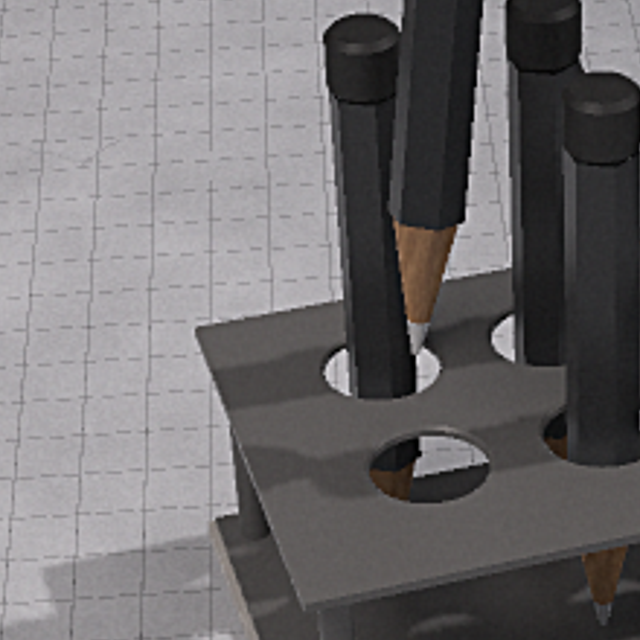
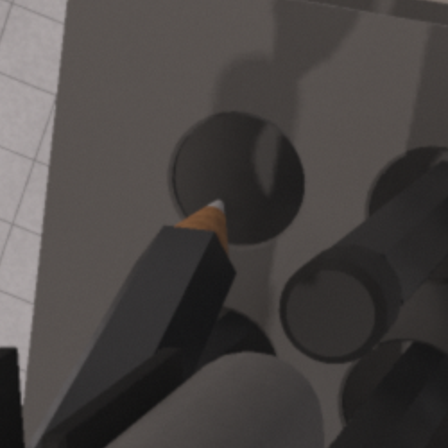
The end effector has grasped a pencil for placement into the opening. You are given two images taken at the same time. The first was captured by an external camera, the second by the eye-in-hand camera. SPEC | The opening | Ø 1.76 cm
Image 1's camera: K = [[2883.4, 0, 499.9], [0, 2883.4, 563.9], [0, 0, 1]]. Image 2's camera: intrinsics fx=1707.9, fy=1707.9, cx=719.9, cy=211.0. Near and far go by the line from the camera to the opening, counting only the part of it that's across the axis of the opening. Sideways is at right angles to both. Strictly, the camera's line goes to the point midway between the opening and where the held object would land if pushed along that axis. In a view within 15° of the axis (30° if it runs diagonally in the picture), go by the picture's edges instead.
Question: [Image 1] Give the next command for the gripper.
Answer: Tilt the pencil's tail end 7° left and 11° towards the camera, pivoting on its leading end. Shift the pencil 2.8 mm towards the camera. Then push it straight in.
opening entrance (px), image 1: [429, 464]
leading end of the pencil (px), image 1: [416, 352]
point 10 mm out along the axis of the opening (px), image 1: [426, 408]
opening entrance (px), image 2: [237, 181]
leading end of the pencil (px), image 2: [218, 204]
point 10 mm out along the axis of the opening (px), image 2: [214, 193]
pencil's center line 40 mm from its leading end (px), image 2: [149, 339]
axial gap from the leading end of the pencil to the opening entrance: 17.7 mm
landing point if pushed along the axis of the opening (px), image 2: [260, 182]
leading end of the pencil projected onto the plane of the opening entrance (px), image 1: [421, 453]

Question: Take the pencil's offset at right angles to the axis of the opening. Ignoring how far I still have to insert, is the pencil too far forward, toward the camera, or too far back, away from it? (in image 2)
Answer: It's too far forward.

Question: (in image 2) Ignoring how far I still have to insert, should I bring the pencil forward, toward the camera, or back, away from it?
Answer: I should bring it back.
